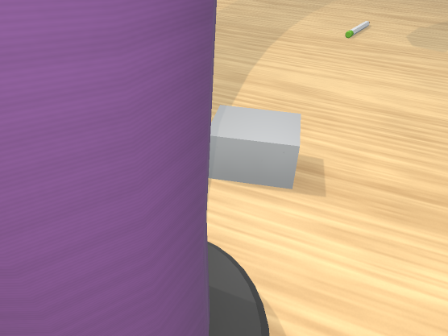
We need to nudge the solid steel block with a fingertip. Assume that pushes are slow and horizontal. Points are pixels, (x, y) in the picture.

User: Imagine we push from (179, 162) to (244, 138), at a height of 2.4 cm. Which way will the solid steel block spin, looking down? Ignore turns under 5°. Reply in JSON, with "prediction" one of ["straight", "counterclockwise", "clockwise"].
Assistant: {"prediction": "clockwise"}
